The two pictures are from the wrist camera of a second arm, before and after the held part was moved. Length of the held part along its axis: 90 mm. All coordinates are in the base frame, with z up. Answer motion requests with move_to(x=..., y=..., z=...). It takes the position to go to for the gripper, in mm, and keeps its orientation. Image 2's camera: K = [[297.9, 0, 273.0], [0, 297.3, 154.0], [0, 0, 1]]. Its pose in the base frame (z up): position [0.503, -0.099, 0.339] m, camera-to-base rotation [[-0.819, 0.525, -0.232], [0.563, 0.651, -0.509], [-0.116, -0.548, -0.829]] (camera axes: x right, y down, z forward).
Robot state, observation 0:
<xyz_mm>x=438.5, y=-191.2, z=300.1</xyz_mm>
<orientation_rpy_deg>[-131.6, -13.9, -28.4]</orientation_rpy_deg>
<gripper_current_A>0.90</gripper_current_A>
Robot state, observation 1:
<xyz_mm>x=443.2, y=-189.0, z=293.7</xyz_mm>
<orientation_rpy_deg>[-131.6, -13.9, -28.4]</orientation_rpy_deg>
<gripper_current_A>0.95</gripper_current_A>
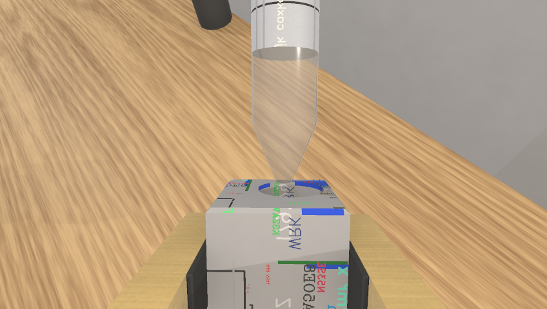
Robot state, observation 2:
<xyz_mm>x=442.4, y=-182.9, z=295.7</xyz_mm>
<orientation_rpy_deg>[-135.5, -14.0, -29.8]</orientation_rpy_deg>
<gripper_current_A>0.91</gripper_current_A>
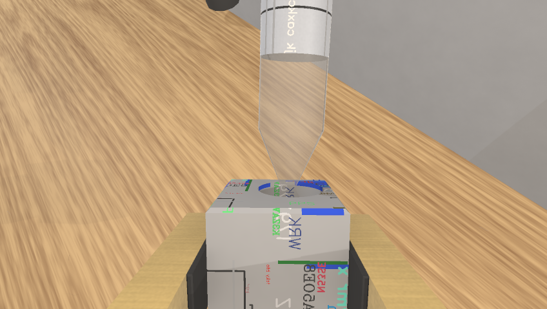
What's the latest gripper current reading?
0.91 A
